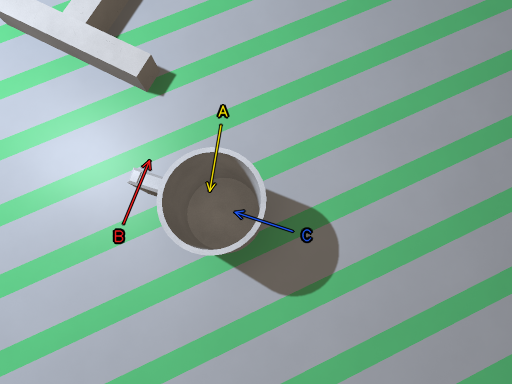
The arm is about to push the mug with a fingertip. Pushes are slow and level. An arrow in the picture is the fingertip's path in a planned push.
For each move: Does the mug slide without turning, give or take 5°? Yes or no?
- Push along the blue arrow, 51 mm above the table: Yes
